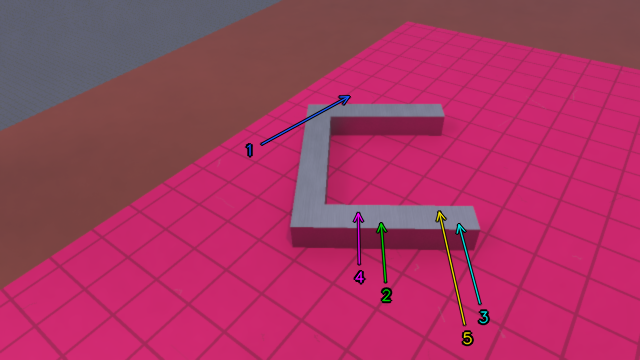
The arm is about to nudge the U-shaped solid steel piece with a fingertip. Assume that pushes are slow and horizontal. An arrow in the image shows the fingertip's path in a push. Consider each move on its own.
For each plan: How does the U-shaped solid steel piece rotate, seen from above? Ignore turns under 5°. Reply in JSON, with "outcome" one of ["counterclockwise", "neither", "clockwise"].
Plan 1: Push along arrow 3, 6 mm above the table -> {"outcome": "counterclockwise"}
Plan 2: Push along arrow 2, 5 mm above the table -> {"outcome": "neither"}
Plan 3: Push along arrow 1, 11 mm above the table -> {"outcome": "clockwise"}
